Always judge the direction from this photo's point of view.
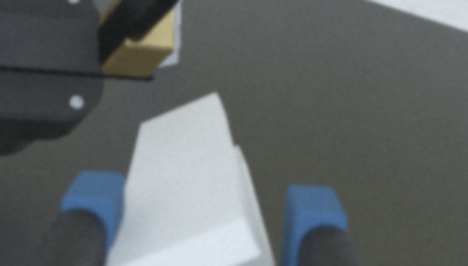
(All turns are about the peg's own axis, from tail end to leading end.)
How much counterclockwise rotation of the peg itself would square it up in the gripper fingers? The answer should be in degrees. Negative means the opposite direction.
-26
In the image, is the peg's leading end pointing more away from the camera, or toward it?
away
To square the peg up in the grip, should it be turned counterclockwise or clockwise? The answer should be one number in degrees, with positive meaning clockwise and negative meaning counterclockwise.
+26
